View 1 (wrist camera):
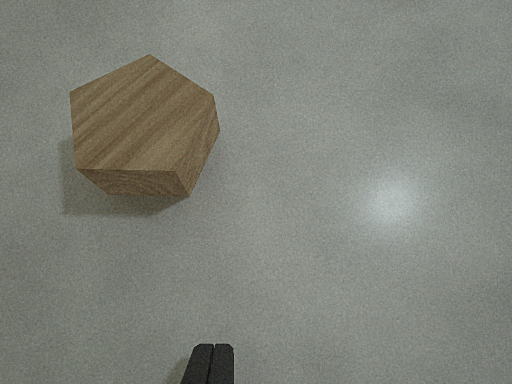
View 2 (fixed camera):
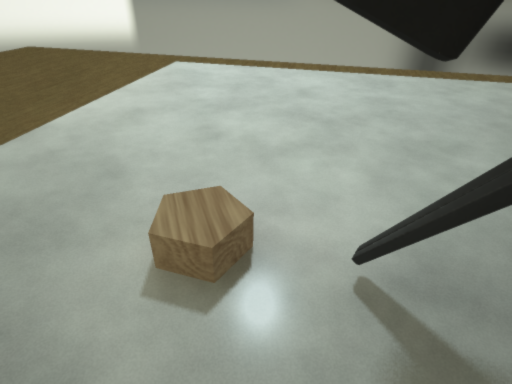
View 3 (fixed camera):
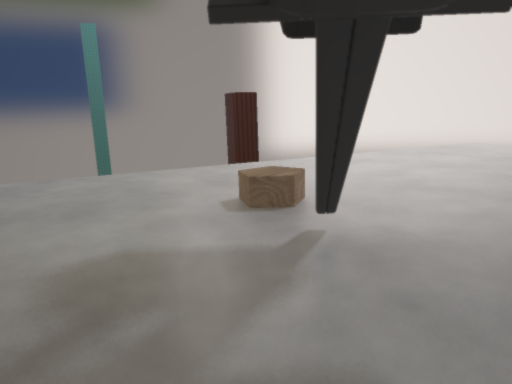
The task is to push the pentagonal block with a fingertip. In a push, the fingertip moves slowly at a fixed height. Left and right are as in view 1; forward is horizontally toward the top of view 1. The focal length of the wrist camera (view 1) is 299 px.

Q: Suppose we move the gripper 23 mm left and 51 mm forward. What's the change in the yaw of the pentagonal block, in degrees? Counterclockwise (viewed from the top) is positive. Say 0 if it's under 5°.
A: 0

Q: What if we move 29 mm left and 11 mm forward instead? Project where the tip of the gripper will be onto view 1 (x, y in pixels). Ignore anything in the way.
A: (111, 303)

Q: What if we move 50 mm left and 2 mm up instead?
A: (16, 349)

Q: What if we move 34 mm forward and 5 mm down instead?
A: (222, 225)

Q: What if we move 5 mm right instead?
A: (234, 348)
